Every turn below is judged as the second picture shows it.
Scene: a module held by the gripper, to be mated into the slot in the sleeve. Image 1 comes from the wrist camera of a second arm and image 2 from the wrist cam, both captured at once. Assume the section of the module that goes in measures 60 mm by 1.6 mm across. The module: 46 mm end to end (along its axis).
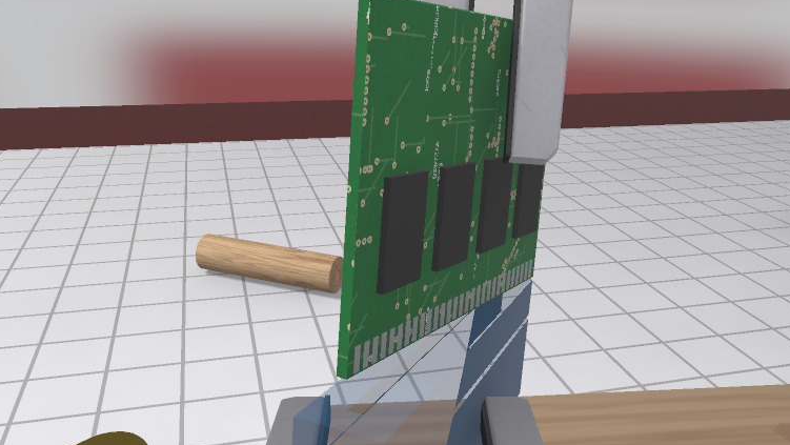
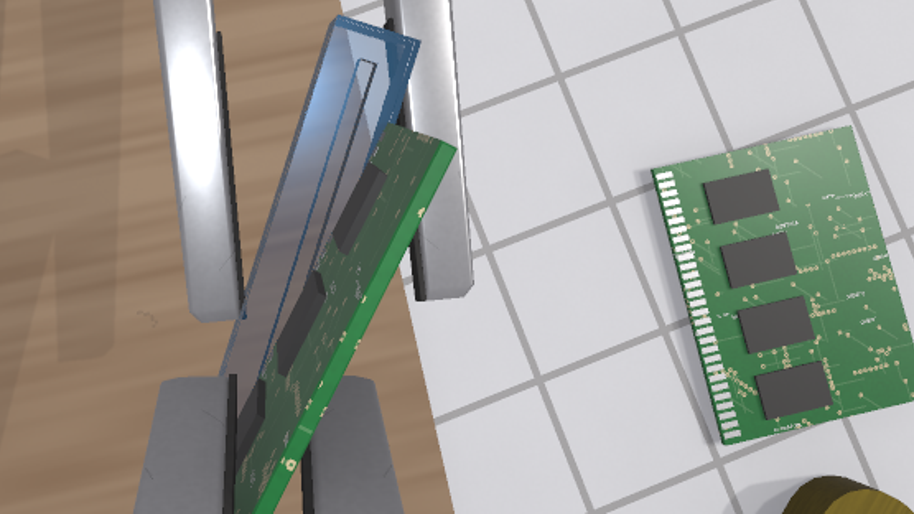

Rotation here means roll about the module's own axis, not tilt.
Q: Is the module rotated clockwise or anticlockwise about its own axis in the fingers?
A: Clockwise

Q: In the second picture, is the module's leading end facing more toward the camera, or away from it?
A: Away

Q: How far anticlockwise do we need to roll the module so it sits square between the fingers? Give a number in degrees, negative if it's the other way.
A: +27
